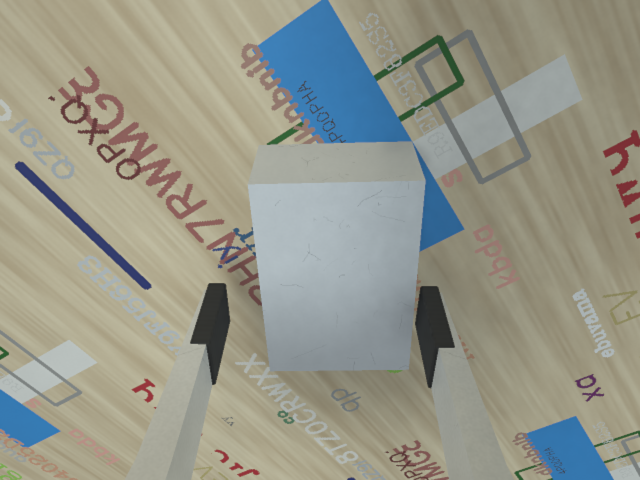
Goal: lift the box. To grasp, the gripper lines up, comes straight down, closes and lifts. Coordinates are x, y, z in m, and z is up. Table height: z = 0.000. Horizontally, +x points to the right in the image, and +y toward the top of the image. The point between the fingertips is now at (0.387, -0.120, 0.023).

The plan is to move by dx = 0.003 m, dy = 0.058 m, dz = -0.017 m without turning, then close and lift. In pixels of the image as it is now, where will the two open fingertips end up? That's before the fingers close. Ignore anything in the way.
(228, 111) and (438, 114)

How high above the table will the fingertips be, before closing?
0.006 m

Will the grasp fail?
Yes
